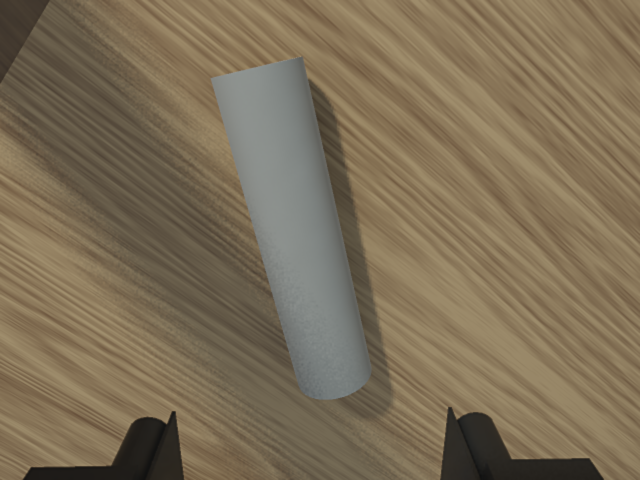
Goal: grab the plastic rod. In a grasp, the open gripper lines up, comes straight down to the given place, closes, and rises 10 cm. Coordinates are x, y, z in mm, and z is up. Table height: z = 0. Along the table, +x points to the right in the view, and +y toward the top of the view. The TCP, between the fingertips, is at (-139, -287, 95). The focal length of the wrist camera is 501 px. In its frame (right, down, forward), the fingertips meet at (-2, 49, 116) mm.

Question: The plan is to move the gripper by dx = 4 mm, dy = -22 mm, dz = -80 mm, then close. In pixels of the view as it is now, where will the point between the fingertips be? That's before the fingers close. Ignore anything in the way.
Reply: (320, 343)

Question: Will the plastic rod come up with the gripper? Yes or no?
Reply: Yes
